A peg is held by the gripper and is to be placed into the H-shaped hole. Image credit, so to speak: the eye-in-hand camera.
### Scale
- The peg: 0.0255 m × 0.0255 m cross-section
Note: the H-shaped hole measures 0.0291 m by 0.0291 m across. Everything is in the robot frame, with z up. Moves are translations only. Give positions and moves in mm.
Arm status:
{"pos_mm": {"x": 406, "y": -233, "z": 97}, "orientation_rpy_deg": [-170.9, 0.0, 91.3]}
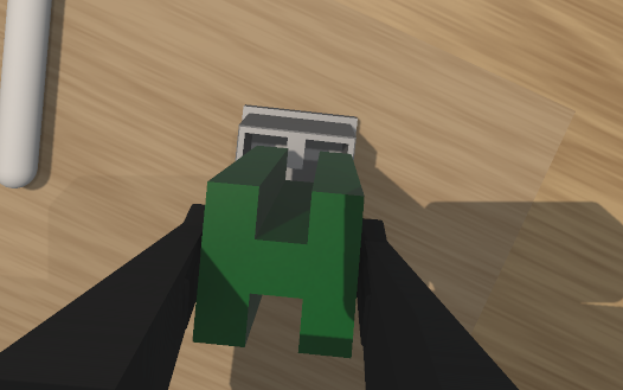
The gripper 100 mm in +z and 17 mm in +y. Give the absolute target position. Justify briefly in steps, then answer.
Now at {"x": 406, "y": -233, "z": 97}
Move by {"x": 0, "y": 17, "z": 100}
x: 406 + 0 = 406
y: -233 + 17 = -216
z: 97 + 100 = 197
So: {"x": 406, "y": -216, "z": 197}
